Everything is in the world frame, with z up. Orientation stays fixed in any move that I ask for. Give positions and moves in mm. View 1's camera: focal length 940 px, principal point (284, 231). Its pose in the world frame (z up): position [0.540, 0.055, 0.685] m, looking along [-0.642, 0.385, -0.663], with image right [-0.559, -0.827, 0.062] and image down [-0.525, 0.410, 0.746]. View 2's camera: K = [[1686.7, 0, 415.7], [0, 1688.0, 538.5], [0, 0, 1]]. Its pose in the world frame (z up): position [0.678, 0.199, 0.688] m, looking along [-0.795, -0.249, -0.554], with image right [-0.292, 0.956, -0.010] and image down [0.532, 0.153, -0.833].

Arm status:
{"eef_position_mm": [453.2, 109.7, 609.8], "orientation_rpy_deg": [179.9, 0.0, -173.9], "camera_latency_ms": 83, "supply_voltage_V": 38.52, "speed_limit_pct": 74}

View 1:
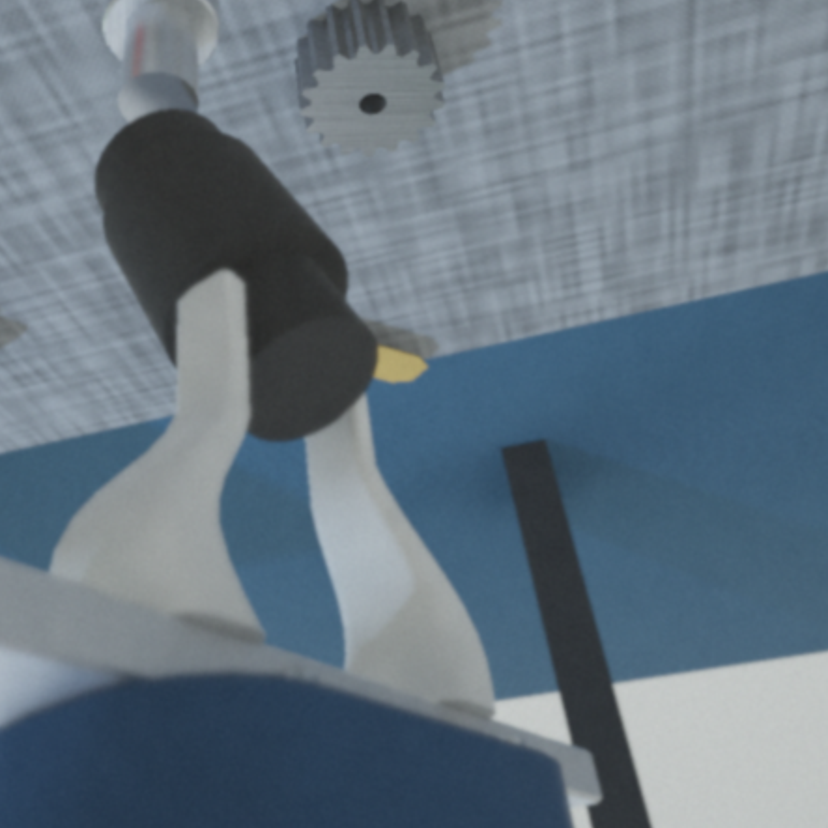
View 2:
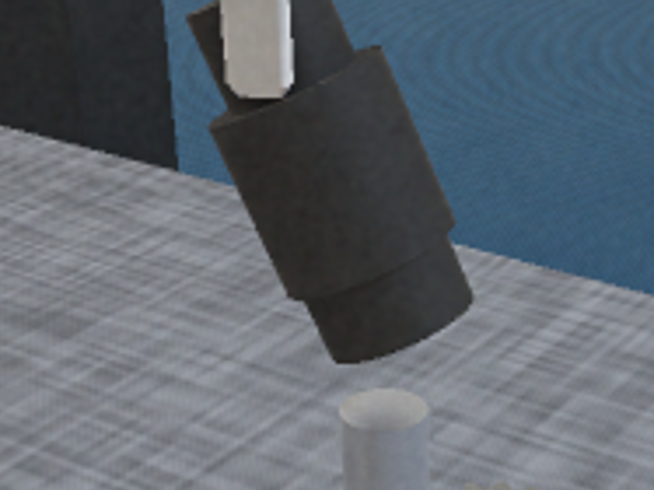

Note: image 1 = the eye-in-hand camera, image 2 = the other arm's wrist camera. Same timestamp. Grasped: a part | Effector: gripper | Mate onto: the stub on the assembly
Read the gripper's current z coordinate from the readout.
609.8
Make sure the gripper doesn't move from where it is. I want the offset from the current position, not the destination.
[0.0, 0.0, 0.0]
